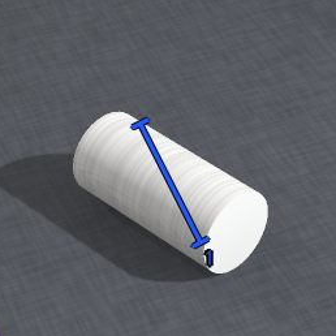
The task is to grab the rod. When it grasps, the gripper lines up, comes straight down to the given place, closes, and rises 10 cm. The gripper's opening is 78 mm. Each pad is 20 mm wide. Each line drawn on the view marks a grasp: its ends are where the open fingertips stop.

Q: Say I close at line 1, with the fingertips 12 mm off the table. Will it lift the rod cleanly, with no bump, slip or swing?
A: No
